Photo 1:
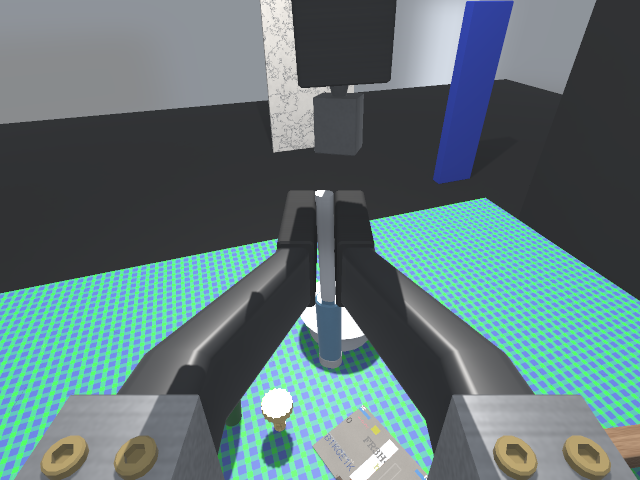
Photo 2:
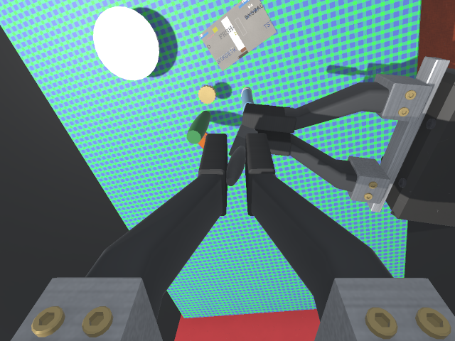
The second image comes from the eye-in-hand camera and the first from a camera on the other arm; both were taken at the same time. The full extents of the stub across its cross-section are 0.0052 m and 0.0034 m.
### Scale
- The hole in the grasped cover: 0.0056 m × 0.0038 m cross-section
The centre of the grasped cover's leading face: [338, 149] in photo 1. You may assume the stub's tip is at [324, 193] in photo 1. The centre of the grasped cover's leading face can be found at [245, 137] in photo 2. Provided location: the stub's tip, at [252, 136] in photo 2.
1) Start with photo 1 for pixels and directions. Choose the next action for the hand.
Swing the grasped cover's back end 10 degrees to the near side, pivoting on its leading end. Twist it 4 degrees counterclockwise, as seen from its back end. Shift the grasped cover 4.4 mm left and 4.5 mm to the near side. Then push it straight on.

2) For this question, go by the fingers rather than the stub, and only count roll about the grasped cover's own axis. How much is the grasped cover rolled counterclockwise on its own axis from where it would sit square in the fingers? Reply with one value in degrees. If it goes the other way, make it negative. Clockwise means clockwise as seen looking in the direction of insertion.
-21

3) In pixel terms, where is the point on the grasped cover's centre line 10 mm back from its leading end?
[339, 111]

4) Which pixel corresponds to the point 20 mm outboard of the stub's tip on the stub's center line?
[321, 123]

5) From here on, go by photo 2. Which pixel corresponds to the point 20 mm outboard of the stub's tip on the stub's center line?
[254, 154]

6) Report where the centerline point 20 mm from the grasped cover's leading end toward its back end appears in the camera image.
[239, 155]

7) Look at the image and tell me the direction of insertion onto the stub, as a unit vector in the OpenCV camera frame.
[0.01, -0.53, 0.85]

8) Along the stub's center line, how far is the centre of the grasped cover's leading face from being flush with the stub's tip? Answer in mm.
10.8 mm

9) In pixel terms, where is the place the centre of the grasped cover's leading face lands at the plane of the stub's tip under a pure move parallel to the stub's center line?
[244, 128]

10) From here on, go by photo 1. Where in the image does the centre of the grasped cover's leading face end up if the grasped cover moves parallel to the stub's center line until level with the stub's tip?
[339, 184]

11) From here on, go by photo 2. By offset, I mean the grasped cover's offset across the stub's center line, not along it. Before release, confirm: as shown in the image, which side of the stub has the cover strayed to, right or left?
Left
